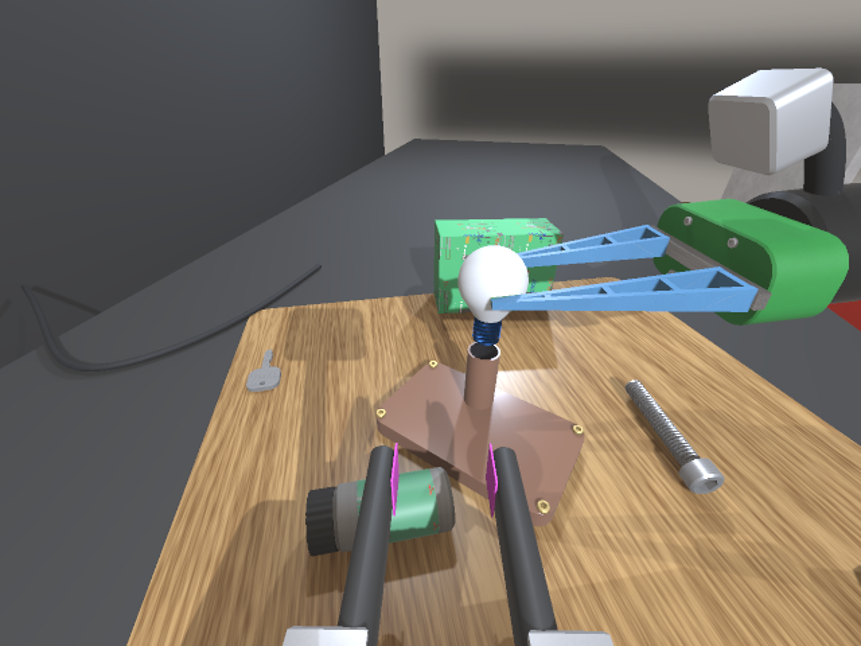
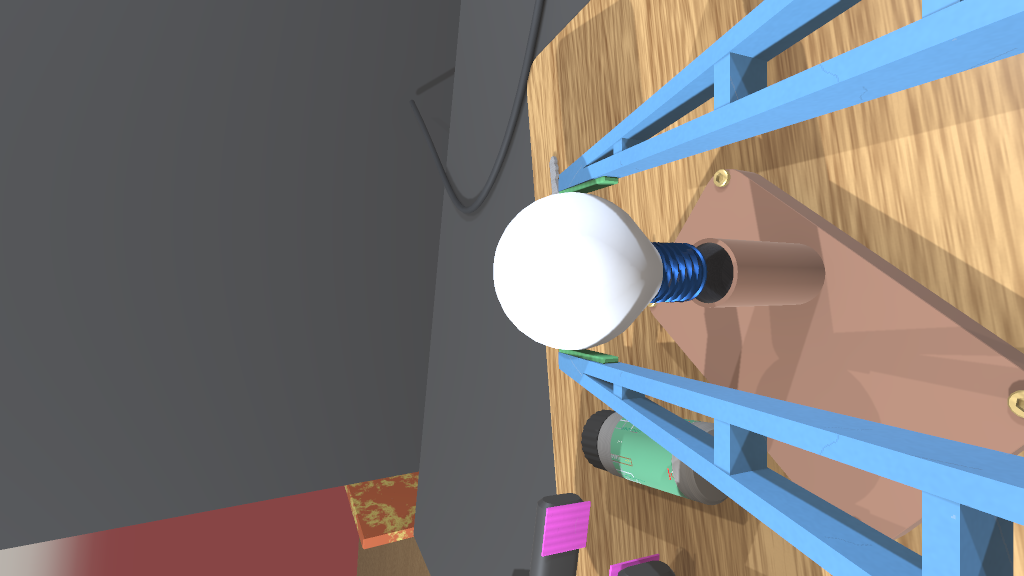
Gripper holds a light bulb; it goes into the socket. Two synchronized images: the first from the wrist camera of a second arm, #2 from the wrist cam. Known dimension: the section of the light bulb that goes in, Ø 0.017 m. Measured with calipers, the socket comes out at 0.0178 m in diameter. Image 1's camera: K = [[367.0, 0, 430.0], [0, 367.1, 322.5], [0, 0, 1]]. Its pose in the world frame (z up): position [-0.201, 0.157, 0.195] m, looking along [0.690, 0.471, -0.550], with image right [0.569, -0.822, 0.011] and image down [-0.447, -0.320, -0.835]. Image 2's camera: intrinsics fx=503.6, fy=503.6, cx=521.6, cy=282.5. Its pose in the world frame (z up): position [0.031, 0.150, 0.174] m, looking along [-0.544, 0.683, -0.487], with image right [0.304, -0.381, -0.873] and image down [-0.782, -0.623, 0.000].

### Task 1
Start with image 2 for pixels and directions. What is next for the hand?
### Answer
It's lined up and straight, so guide it straight in.
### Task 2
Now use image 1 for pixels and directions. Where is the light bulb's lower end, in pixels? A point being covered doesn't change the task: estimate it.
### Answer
[485, 338]
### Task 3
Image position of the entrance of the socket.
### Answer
[484, 350]
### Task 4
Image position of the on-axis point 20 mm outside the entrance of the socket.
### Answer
[487, 324]
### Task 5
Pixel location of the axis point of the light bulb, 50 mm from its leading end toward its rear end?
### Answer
[494, 262]
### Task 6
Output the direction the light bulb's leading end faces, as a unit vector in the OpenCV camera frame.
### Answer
[-0.01, 0.83, 0.55]
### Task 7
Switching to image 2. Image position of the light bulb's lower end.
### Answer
[685, 272]
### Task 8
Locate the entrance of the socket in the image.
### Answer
[707, 272]
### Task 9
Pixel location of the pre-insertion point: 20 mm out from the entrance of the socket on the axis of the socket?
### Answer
[657, 272]
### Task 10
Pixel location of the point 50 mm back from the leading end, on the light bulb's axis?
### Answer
[533, 270]
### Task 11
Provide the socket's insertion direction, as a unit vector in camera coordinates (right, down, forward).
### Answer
[0.87, 0.00, 0.49]
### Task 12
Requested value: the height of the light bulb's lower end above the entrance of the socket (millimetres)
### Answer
10 mm
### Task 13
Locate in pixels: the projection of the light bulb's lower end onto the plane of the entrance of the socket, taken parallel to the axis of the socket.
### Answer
[708, 273]
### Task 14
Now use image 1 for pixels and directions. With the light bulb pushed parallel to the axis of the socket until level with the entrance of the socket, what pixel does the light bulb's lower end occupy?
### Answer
[484, 350]
